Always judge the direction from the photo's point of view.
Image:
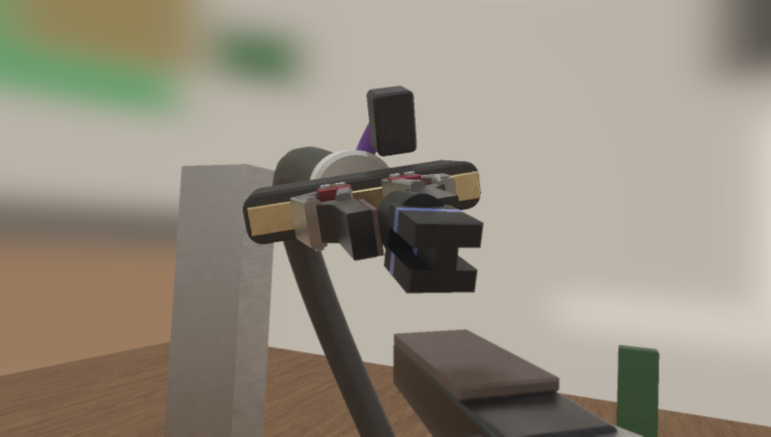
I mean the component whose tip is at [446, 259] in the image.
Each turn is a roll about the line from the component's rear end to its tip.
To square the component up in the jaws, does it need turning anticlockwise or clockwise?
Anticlockwise
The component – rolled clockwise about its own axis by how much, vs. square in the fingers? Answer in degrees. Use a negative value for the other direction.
12
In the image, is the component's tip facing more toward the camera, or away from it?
Toward
